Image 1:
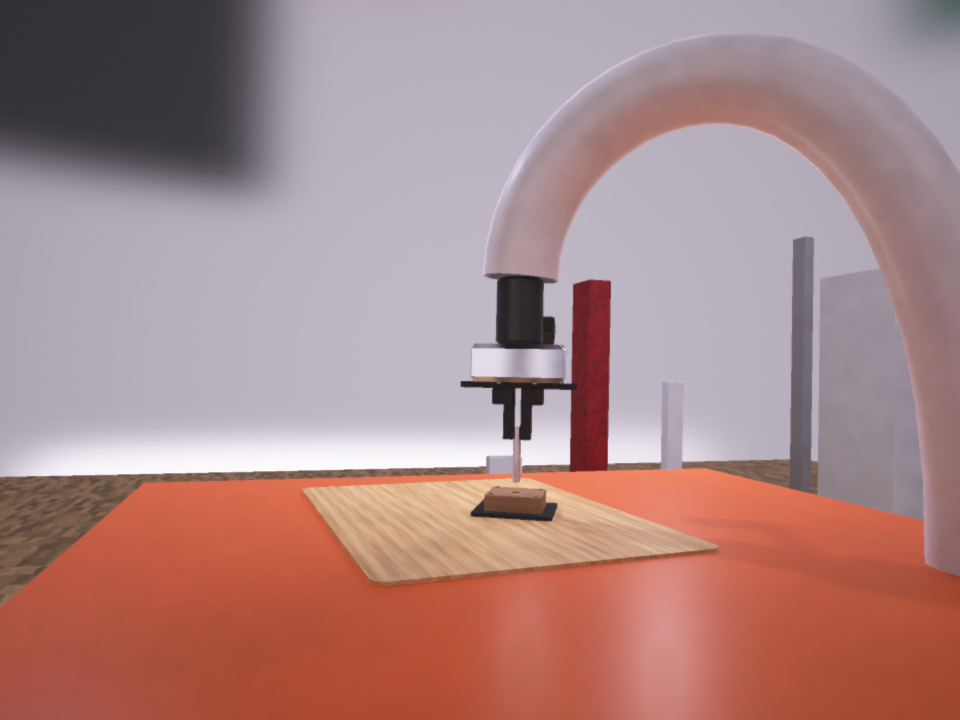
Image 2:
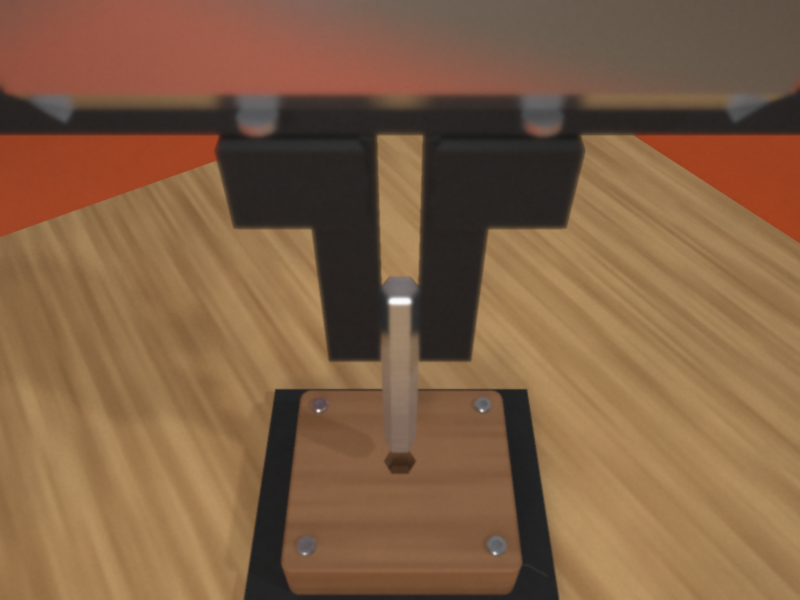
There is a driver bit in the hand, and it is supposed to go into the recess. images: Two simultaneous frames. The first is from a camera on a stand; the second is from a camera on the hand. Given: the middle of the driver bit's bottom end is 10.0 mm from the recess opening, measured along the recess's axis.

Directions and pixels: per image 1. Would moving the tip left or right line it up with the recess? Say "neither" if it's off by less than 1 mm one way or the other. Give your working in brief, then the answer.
Tip at (516, 481), recess at (516, 492)
Gap along the axis ≈ 10.0 mm
Pushed straight in, it lands at (516, 492)
Its miss has a component of 0.0 px right
Scale that way ≈ 1.05 px/mm
Offset = 0.0 / 1.05 = 0.0 mm
Final answer: neither

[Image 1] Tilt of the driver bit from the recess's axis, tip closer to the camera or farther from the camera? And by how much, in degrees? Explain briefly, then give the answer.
If it were straight, the driver bit would be seen about 81° from end-on
It's seen about 81° from end-on
Its upper end leans 81 - 81 = 0°
Final answer: 0°

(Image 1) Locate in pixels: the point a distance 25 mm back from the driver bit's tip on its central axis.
(516, 455)

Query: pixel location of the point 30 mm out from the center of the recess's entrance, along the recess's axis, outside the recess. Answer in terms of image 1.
(516, 460)

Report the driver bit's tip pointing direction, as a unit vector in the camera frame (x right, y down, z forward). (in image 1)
[-0.02, 1.00, -0.02]

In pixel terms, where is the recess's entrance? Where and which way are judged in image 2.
(399, 461)

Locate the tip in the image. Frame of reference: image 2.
(399, 441)

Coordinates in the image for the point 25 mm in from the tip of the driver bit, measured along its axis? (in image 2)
(399, 379)

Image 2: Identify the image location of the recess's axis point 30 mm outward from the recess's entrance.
(399, 392)

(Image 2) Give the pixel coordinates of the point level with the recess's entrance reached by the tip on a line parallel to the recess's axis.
(399, 461)
